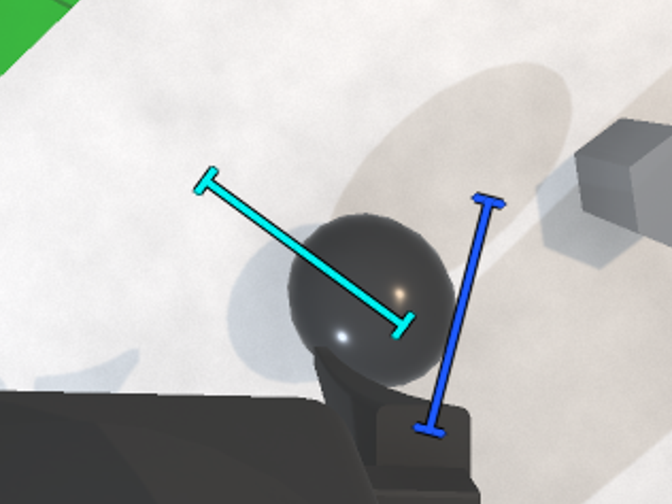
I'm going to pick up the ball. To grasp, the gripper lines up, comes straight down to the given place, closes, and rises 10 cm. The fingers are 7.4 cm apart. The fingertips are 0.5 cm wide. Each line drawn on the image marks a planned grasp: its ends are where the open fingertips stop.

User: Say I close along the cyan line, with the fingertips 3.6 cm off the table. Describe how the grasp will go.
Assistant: A finger hits the ball on the way in.
